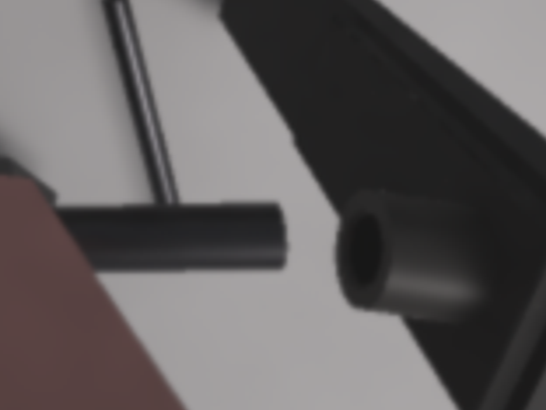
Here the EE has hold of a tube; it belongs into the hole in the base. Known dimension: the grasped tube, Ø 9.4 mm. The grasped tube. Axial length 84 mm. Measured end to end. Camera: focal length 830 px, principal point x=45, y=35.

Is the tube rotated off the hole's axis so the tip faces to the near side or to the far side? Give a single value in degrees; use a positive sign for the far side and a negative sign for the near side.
-8
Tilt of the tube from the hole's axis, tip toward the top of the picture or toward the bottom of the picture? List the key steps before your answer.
Tip at x=278, y=235
20 mm back along its center line: x=134, y=238
If it were straight, that would be at x=138, y=214
The difference has a component of 24.0 px toward the bottom of the picture
At about 7.42 px/mm, that's 24.0 / 7.42 = 3.2 mm
Its tail end leans asin(3.2 / 20) = 9° that way, so its tip points toward the top of the picture
Answer: up
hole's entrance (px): x=361, y=248
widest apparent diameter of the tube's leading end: 69 px
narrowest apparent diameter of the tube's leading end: 17 px
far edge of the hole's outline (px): x=345, y=246
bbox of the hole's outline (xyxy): [345, 213, 379, 285]
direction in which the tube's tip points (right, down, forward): [1.00, -0.02, -0.01]
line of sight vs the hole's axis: 63°
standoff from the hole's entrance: 13.2 mm
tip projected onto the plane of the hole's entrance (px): x=368, y=249
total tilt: 12°
